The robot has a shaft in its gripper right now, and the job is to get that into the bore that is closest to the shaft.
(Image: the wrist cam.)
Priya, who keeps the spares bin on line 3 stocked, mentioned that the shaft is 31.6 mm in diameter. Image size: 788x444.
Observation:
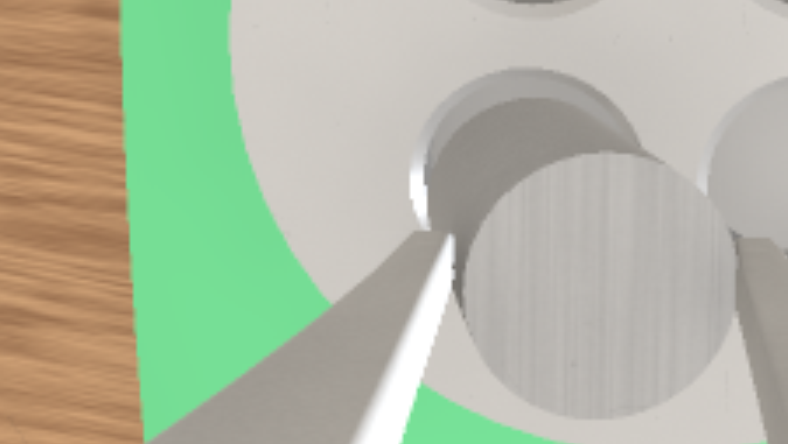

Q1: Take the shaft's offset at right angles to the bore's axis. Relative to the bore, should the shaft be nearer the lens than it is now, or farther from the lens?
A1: Farther
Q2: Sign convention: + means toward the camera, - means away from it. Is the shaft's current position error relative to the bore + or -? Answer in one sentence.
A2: The error is +.
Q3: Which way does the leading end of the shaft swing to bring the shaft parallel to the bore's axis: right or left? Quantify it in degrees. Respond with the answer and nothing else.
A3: right, 9 deg
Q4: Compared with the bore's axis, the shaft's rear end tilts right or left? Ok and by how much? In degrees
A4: right, 9 deg
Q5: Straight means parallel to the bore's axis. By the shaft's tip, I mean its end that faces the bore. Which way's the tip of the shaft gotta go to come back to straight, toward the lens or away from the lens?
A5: Toward
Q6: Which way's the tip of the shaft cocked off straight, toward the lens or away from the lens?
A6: Away
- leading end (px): [533, 202]
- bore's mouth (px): [528, 182]
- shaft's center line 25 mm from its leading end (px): [561, 236]
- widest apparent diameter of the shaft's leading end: 212 px
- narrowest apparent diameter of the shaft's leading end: 205 px
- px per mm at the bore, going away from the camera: 6.0
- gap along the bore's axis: 13 mm
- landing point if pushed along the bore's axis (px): [536, 176]
